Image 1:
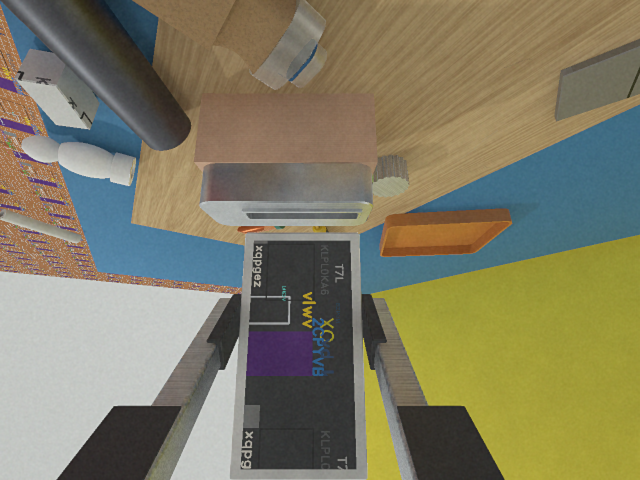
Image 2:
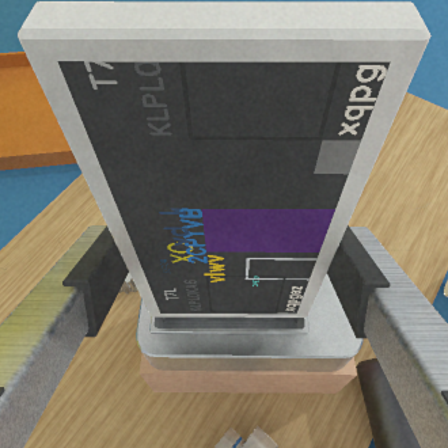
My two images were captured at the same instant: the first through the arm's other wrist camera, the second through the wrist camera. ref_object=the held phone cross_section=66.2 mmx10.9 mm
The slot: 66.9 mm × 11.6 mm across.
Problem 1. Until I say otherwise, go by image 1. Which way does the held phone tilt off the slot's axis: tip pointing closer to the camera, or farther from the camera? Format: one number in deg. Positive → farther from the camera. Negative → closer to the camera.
0

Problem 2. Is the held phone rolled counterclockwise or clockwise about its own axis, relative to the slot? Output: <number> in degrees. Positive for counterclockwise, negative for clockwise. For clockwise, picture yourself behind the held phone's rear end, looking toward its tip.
0

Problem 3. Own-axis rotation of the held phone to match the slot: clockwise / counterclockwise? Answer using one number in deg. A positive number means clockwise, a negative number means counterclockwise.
0
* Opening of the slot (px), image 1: [302, 216]
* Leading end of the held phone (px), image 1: [302, 234]
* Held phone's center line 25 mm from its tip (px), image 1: [302, 276]
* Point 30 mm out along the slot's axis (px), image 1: [301, 265]
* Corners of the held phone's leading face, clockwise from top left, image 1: [247, 232], [357, 232], [355, 236], [250, 236]
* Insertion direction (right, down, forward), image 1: [0.00, -0.97, 0.24]
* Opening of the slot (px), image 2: [229, 316]
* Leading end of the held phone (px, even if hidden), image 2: [228, 305]
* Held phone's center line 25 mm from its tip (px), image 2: [228, 279]
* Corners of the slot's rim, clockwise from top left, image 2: [156, 303], [302, 304], [305, 329], [153, 328]
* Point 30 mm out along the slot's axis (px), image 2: [229, 287]
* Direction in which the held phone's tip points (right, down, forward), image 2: [0.00, 0.58, 0.82]
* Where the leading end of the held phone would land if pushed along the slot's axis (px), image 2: [228, 315]
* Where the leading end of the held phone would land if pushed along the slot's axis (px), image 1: [303, 216]
